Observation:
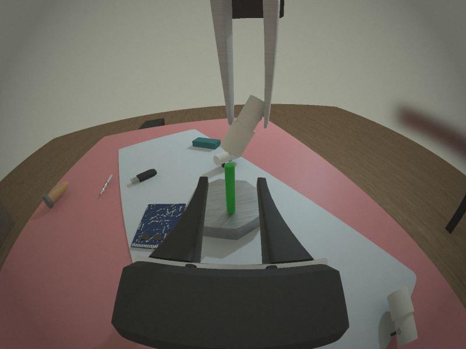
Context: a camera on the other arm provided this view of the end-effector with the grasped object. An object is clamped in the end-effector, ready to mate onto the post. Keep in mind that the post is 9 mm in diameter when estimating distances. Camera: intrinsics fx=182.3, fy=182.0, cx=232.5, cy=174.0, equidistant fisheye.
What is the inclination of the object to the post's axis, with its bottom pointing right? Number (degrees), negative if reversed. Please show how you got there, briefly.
Bottom at [230, 150]
30 mm back along its center line: [248, 118]
If it were straight, that would be at [229, 114]
The difference has a component of 19.6 px right
At about 1.31 px/mm, that's 19.6 / 1.31 = 15.0 mm
Its top leans asin(15.0 / 30) = 30° that way, so its bottom points left
=> -30
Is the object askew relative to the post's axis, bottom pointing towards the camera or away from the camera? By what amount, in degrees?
Towards, 8°
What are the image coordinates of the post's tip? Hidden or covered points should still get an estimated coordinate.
[229, 164]
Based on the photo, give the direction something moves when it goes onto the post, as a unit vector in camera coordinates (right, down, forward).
[0.02, 0.85, 0.52]
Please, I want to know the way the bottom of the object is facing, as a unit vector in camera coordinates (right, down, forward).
[-0.48, 0.81, 0.34]
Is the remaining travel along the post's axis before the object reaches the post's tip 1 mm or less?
No
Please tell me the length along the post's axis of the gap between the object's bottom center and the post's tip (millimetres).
13.3 mm
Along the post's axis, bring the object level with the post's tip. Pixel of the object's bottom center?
[230, 165]
